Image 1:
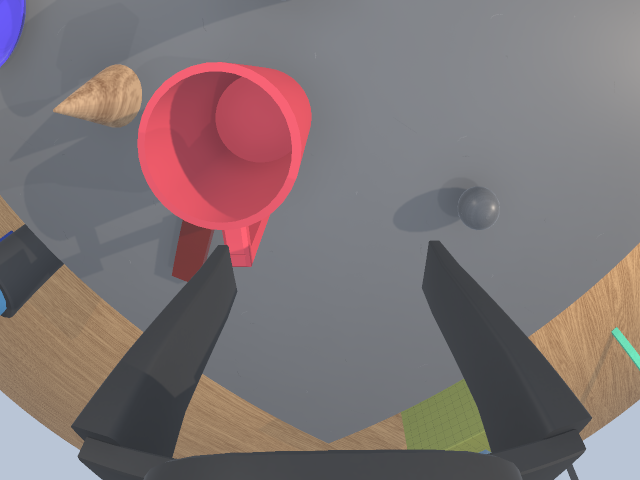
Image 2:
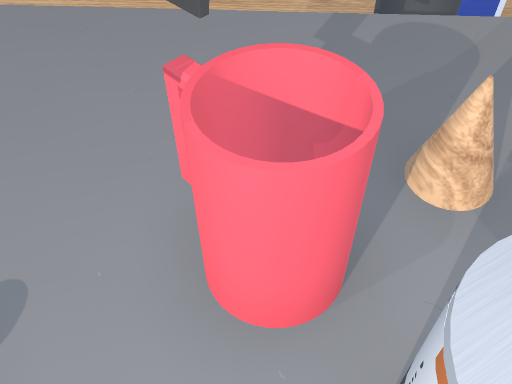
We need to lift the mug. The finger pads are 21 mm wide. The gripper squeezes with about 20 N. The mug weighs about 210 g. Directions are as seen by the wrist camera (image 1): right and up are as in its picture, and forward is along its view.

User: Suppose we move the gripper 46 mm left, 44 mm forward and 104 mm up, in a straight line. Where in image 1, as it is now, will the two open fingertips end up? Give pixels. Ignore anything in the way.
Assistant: [184, 79] and [307, 66]

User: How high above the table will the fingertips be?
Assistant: 34 mm

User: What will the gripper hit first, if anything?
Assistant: The mug
